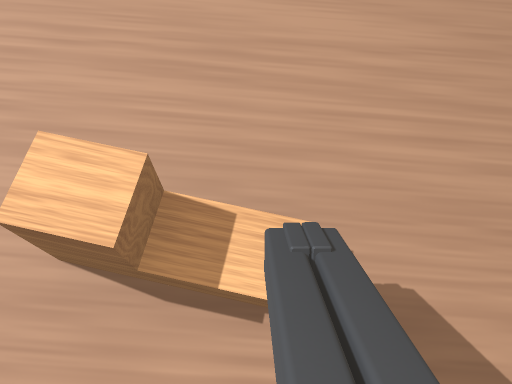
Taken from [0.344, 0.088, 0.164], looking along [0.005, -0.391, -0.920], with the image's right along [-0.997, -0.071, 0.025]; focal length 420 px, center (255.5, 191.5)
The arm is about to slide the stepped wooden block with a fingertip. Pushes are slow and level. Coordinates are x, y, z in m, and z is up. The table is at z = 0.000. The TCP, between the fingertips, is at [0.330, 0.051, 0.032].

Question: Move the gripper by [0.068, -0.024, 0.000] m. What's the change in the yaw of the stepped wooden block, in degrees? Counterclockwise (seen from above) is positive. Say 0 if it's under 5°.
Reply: 13
